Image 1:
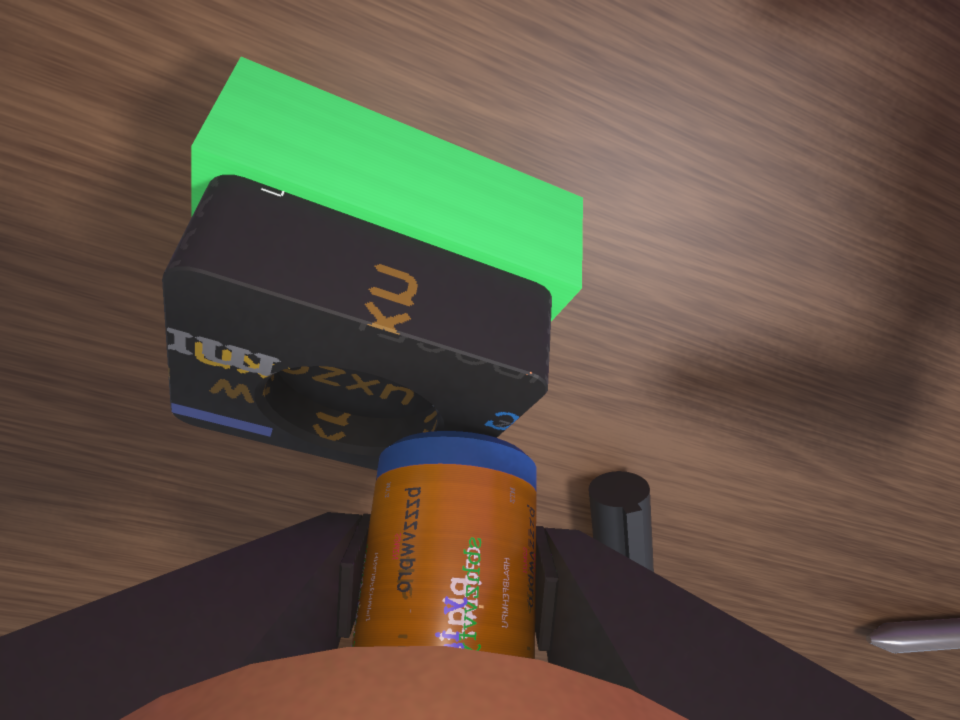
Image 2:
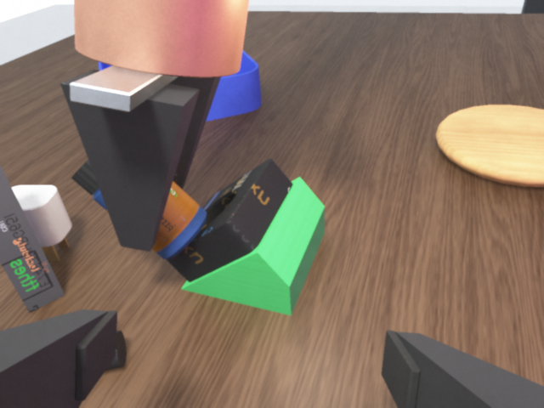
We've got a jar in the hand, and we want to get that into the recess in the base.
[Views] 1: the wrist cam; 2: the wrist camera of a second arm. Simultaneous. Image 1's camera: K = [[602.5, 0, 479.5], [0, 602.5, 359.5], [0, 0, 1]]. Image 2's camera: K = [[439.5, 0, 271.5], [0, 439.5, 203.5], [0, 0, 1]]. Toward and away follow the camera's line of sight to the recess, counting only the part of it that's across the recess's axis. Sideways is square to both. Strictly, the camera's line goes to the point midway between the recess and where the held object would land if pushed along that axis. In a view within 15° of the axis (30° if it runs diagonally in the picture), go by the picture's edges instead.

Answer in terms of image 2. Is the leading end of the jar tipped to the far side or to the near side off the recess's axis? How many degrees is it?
far side, 1 deg

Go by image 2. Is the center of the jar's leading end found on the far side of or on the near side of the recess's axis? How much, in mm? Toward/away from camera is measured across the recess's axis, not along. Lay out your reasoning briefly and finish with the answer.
Image 2: leading end at [187, 237], recess at [211, 212]
Image 1: leading end at [458, 457], recess at [350, 416]
Let g be the gap along the axis, d the offset away from image 2's camera, and s the offset to the right in image 2
s ≈ -18.7 mm
In image 2 it looks -0.9 mm out along the axis: 0.98 g + 0.19 d + 0.01 s = -0.9
In image 1 it looks 23.6 mm across the axis (right is positive): -0.75 d - 0.66 s = 23.6
Solving: g = 2.2 mm, d = -15.0 mm
So: near side, 15.0 mm

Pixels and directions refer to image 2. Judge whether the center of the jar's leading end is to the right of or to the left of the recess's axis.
left

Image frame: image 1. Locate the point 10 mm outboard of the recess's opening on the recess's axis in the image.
[339, 463]

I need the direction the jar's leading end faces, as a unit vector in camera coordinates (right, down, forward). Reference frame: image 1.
[0.06, -0.87, 0.49]

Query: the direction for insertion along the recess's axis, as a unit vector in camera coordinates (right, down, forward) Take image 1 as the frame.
[0.10, -0.84, 0.54]

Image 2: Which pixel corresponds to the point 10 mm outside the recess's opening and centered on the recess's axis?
[199, 199]

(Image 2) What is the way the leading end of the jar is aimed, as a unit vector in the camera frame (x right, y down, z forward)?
[0.68, 0.68, 0.29]

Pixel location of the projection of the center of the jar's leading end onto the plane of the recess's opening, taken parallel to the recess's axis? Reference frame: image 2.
[190, 240]

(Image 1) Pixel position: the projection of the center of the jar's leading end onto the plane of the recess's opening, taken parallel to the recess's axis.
[459, 448]

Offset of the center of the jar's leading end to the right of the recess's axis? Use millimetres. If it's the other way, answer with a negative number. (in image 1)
23.1

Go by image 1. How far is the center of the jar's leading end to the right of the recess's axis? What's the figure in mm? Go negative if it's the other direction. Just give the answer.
23.1
